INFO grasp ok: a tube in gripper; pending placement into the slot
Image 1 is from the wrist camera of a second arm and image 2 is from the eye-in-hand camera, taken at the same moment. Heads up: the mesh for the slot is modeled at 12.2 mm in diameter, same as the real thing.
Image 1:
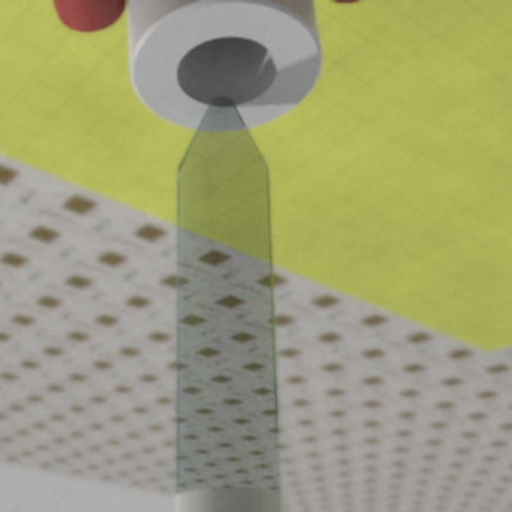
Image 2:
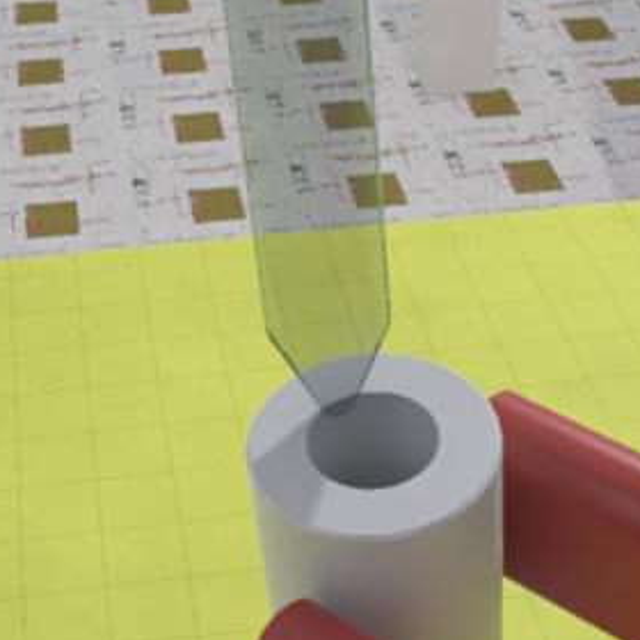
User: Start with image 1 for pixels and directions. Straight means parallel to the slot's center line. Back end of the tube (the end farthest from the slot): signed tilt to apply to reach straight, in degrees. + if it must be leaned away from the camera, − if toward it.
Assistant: -4°
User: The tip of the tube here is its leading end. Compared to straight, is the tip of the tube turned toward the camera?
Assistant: Yes
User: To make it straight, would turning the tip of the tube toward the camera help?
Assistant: No
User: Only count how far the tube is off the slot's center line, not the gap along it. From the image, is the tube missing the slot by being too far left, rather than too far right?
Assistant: Yes
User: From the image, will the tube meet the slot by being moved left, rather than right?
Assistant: No
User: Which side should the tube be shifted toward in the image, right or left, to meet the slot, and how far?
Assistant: Right, 1.0 mm
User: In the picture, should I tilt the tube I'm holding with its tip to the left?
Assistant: Yes
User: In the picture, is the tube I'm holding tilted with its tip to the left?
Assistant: No
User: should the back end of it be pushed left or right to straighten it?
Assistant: right
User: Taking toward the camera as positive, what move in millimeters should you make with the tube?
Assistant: 5.0 mm
